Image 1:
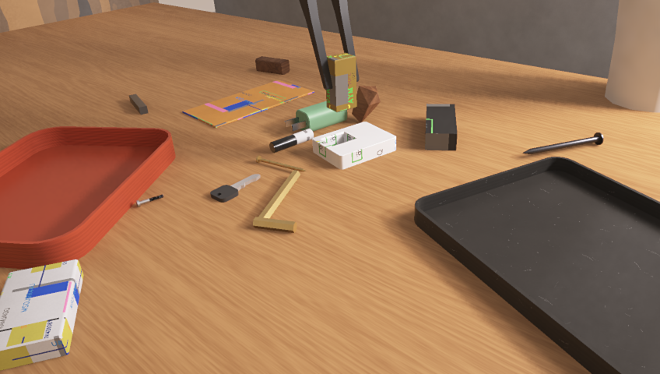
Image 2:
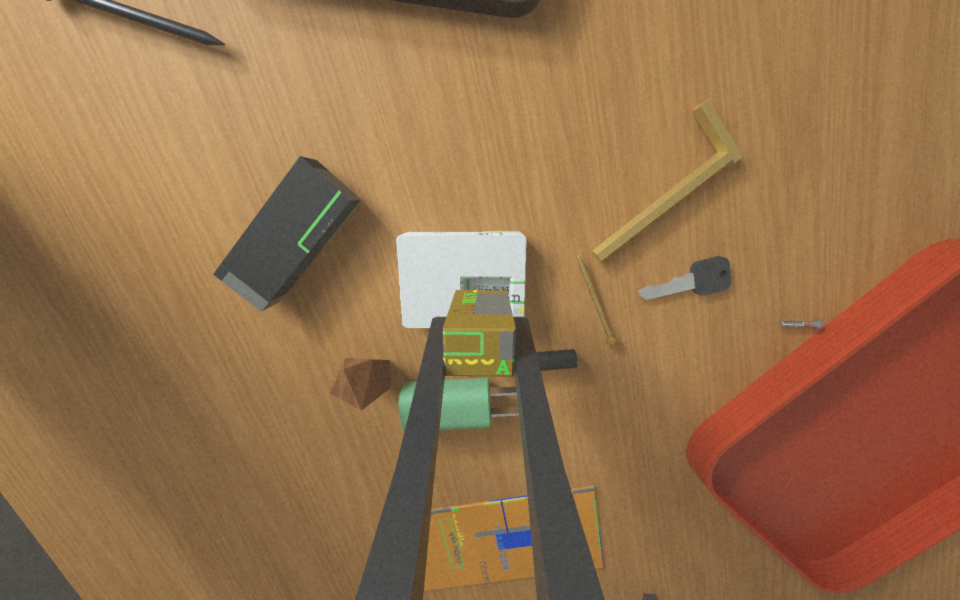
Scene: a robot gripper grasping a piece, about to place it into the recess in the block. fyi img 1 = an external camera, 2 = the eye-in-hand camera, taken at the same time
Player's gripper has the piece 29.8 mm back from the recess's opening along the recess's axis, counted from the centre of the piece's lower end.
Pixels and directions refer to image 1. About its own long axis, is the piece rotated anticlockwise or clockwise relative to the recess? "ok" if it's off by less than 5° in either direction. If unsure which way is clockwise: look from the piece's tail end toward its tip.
ok
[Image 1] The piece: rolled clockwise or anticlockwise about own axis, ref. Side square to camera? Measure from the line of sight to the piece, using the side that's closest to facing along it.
Anticlockwise
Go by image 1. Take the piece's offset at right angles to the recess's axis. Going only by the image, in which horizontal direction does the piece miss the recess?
Rightward
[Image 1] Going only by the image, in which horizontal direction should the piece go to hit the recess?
Leftward
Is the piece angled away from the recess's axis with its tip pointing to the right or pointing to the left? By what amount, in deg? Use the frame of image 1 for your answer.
Left, 0.6°
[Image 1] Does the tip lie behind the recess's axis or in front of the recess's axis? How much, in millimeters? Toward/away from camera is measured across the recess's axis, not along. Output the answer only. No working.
In front, 2 mm
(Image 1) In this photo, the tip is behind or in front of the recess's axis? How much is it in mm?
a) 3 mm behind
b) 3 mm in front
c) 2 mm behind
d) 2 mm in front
d
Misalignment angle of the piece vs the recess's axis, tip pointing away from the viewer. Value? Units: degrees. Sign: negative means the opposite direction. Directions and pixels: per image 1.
-0.6
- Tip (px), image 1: (341, 107)
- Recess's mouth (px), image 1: (338, 138)
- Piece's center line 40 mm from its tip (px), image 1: (340, 62)
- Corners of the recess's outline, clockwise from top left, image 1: (322, 138), (343, 132), (355, 138), (333, 145)
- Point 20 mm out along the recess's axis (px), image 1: (337, 117)
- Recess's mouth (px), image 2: (486, 296)
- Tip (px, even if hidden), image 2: (481, 307)
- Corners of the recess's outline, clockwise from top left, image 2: (462, 279), (510, 278), (510, 313), (463, 314)
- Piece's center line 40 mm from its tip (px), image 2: (479, 347)
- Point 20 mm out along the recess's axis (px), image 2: (487, 308)
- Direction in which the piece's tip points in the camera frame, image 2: [0.02, -0.28, 0.96]
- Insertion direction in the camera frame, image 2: [0.01, -0.28, 0.96]
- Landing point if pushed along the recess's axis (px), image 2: (481, 289)
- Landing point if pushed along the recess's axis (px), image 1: (343, 139)
